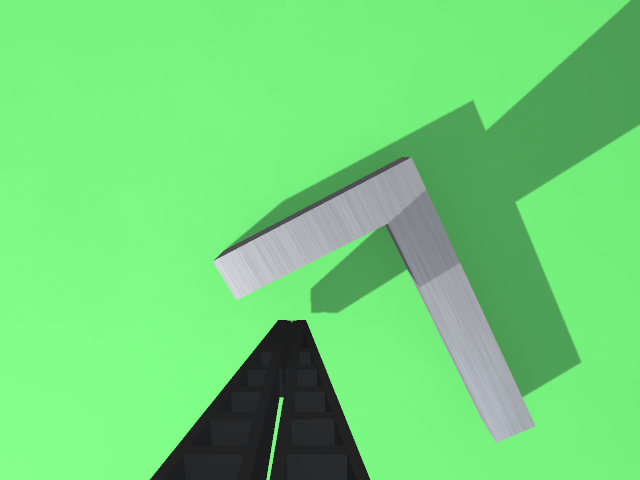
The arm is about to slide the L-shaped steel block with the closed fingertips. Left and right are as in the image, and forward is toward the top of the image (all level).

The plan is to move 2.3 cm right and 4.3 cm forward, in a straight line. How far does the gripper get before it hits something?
About 2.4 cm

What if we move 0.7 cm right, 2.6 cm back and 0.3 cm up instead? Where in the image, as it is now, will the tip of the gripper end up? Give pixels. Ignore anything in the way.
[313, 407]
